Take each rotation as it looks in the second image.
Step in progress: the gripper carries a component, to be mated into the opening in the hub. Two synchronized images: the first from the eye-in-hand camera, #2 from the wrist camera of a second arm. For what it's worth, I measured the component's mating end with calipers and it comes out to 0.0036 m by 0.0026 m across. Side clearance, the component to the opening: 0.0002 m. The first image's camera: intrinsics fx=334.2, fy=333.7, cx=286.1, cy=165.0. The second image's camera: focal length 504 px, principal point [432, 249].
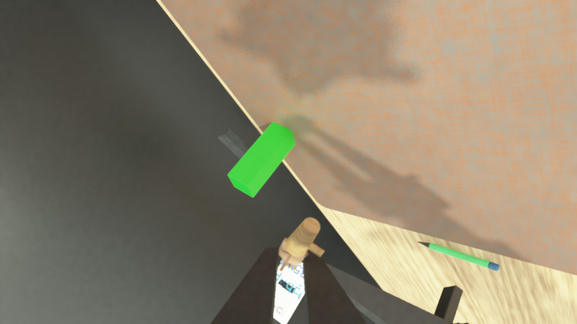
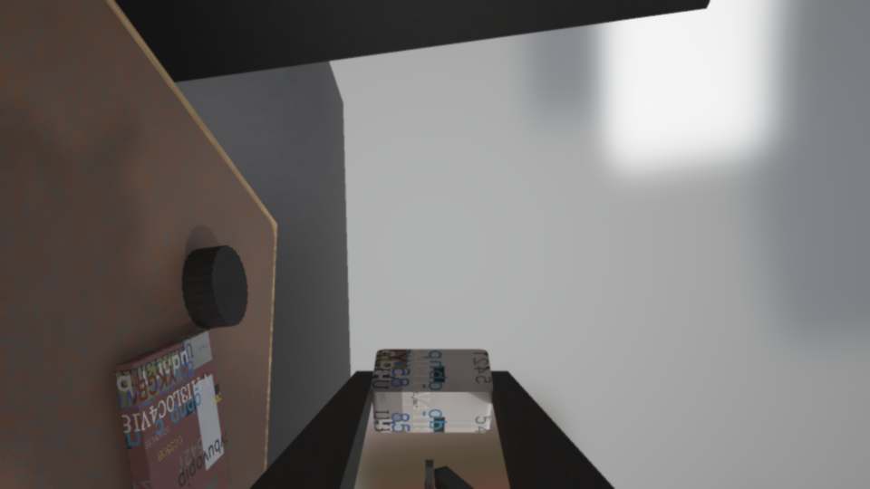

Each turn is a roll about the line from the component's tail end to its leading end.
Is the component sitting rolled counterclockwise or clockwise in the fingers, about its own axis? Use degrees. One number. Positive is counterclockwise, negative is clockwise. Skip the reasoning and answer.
31

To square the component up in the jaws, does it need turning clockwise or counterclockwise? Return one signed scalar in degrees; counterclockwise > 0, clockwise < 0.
-31
